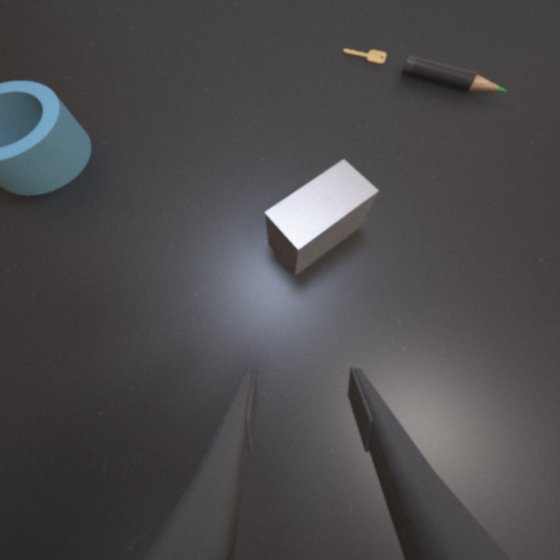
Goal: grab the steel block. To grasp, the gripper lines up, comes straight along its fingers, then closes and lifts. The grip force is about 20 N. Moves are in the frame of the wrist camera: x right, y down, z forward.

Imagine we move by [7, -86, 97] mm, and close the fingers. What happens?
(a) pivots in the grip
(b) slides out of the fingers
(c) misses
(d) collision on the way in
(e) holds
d

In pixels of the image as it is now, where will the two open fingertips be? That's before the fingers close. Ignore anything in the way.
[274, 237] and [327, 237]

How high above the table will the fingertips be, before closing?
38 mm
